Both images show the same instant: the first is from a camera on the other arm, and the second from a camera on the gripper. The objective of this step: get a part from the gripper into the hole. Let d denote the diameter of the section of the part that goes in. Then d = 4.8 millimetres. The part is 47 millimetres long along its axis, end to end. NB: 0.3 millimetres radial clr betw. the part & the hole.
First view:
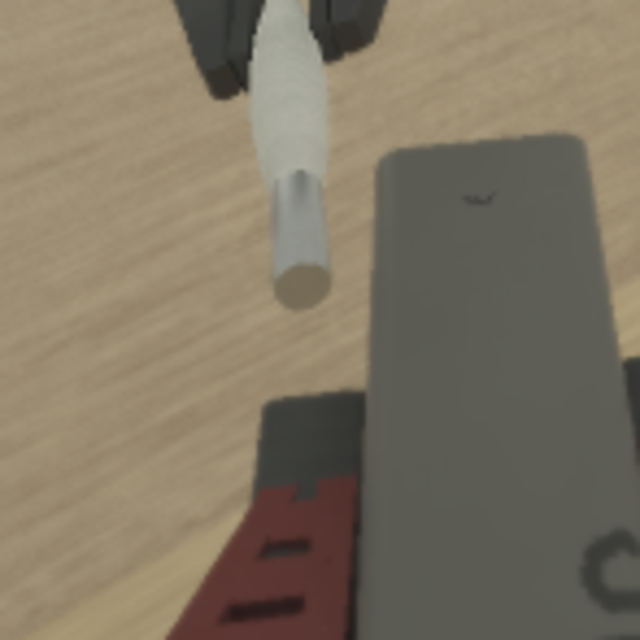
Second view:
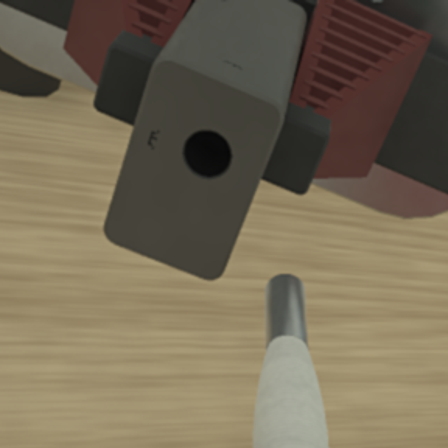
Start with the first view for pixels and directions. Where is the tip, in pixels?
(303,286)

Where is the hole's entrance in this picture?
(472,231)

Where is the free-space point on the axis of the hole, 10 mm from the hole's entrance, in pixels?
(468,141)

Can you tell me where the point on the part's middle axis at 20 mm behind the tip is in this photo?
(292,142)

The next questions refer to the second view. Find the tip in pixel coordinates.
(285,289)

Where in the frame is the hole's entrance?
(207,154)

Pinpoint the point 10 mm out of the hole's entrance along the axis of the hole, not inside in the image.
(194,186)

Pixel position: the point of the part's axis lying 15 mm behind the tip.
(287,368)

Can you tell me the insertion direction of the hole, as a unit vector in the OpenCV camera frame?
[0.07, -0.59, 0.80]

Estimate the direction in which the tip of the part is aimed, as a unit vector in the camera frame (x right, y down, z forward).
[-0.02, -0.70, 0.72]

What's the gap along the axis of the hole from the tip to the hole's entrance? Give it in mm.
6 mm

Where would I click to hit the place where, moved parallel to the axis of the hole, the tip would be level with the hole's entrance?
(288,267)

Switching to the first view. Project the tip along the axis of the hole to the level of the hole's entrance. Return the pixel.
(297,347)

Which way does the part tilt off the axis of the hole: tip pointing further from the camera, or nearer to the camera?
Nearer

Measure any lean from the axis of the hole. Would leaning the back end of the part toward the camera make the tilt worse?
No

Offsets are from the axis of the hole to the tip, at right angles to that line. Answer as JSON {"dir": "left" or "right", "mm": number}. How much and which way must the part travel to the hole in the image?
{"dir": "right", "mm": 13}

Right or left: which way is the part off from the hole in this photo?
It's off to the left.

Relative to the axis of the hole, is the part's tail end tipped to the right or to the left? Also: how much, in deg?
7 degrees left

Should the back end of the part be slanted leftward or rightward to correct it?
It should be slanted rightward.

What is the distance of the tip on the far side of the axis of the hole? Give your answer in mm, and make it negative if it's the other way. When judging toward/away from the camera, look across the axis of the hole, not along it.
11

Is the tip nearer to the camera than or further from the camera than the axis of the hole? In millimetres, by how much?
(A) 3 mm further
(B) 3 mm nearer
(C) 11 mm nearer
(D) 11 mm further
D
